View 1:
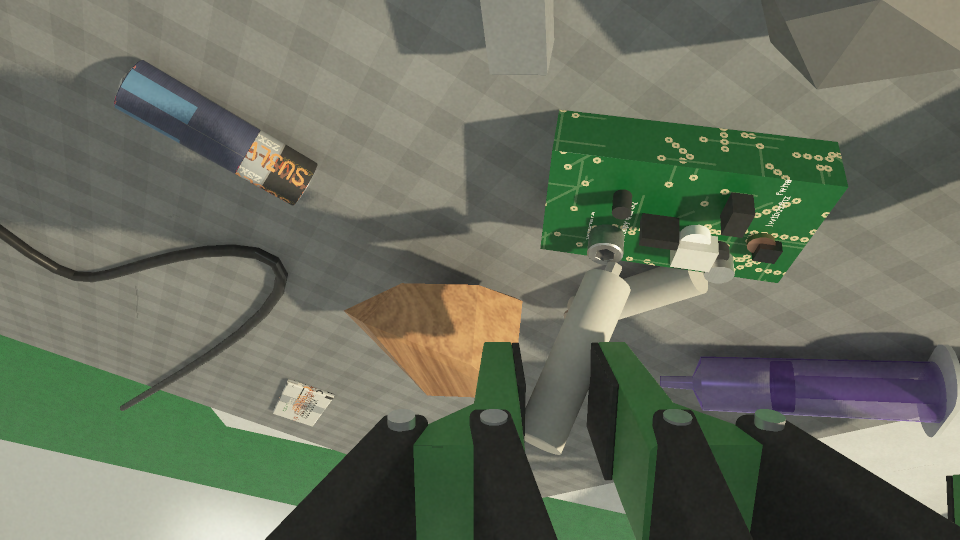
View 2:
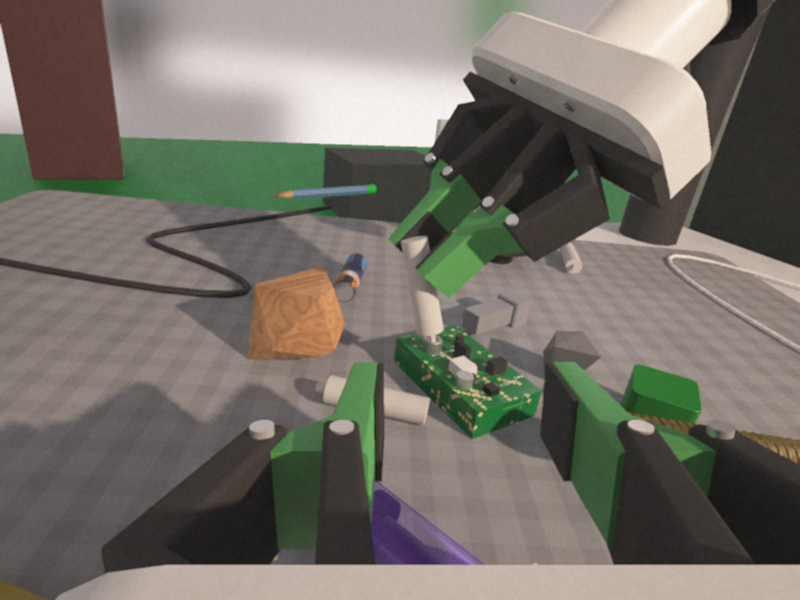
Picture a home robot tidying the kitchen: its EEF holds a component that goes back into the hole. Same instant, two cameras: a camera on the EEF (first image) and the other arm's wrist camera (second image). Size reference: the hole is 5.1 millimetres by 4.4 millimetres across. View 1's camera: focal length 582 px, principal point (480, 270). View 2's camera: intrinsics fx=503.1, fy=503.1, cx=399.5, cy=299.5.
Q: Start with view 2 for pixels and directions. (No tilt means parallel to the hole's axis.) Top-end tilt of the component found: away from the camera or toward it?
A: The top end is tilted 6.3° away from the camera.
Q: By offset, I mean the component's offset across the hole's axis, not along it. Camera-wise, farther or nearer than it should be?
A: Nearer
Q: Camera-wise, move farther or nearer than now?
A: Farther
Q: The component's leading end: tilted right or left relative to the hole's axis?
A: right
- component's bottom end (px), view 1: (614, 265)
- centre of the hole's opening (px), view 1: (604, 255)
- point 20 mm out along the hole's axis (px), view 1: (599, 322)
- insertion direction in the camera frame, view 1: [0.19, -0.80, 0.56]
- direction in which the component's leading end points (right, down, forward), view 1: [0.44, -0.82, 0.37]
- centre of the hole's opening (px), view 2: (433, 338)
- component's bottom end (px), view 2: (432, 341)
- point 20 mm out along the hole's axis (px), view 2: (438, 301)
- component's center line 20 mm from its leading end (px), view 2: (425, 301)
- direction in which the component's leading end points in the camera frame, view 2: [0.18, 0.94, 0.29]
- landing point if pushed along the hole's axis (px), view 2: (431, 343)
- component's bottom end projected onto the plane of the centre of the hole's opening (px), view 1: (614, 263)
